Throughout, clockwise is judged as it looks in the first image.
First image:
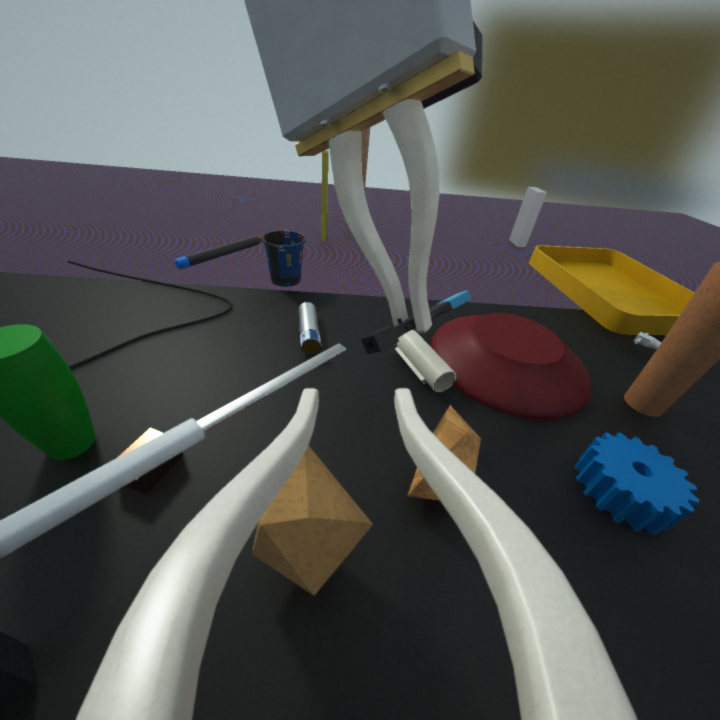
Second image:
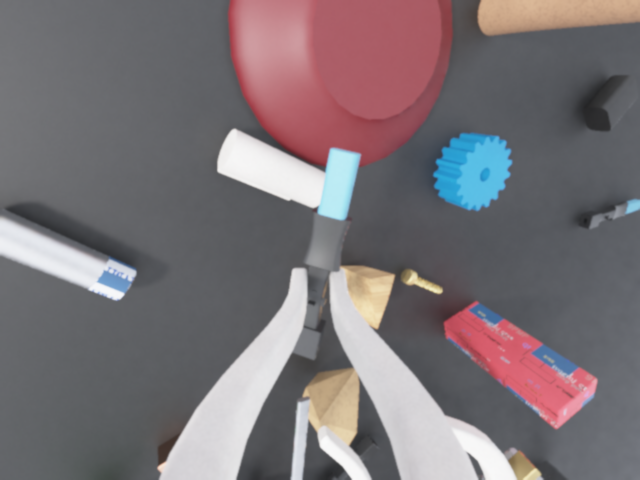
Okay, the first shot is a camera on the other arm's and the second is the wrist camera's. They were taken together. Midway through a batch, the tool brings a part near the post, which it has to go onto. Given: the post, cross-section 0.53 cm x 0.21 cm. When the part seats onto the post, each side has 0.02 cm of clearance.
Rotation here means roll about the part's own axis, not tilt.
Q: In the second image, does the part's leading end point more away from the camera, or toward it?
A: away
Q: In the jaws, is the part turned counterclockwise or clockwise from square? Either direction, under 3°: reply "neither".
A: counterclockwise
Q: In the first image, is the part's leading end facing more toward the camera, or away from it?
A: toward
